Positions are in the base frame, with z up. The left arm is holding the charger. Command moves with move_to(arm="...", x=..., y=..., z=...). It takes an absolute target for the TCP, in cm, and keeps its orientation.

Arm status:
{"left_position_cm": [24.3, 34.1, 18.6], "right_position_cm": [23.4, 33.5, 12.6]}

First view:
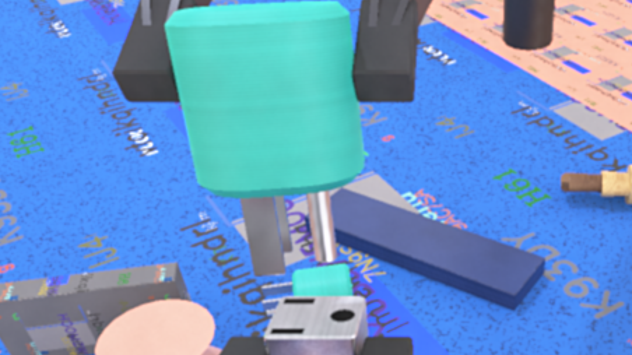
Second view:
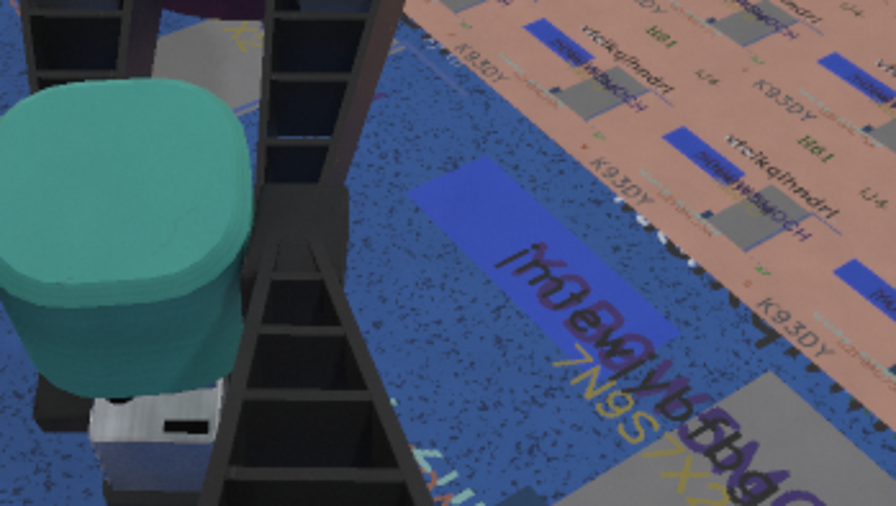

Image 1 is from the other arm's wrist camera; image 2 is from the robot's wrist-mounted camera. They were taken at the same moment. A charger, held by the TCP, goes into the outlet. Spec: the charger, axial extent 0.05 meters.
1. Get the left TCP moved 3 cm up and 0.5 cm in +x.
move_to(arm="left", x=24.8, y=34.1, z=21.6)
